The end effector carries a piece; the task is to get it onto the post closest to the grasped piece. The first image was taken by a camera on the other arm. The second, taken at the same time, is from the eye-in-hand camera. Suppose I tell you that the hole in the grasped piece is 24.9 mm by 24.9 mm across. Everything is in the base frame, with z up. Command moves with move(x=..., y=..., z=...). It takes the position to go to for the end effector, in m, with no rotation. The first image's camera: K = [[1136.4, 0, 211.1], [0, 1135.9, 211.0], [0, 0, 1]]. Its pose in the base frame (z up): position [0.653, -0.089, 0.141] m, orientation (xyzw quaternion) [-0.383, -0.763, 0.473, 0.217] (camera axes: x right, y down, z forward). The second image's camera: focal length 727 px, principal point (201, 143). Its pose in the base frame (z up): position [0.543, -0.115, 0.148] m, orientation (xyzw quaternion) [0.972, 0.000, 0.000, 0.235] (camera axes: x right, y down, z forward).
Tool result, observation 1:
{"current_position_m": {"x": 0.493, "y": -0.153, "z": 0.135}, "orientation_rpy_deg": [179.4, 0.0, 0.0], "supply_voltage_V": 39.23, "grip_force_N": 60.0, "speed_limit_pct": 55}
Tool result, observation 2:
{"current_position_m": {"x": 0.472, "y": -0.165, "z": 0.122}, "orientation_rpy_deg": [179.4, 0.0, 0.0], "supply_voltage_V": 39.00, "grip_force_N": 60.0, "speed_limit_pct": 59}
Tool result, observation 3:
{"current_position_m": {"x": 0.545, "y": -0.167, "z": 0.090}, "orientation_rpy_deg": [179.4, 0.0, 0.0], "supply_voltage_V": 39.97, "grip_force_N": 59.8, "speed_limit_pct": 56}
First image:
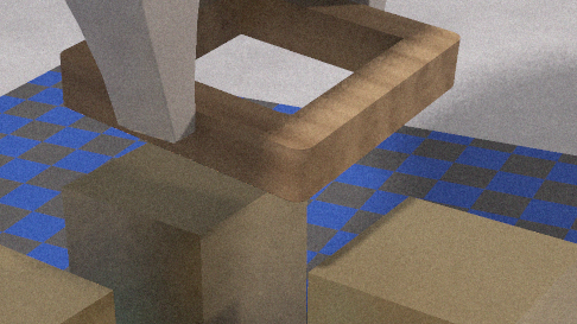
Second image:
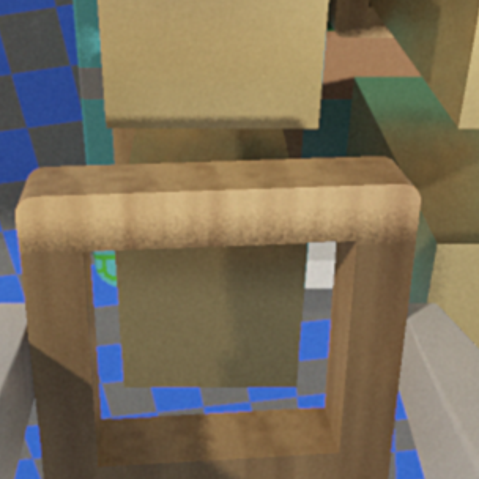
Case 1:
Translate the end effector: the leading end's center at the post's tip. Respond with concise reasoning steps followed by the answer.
Now at {"x": 0.545, "y": -0.167, "z": 0.090}
Move by {"x": 0.000, "y": -0.013, "z": -0.015}
x: 0.545 + 0.000 = 0.545
y: -0.167 - 0.013 = -0.180
z: 0.090 - 0.015 = 0.075
Final answer: move(x=0.545, y=-0.180, z=0.075)
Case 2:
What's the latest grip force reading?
59.8 N
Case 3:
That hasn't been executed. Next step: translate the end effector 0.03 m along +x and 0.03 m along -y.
move(x=0.575, y=-0.197, z=0.090)
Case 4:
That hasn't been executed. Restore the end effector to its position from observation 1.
move(x=0.493, y=-0.153, z=0.135)
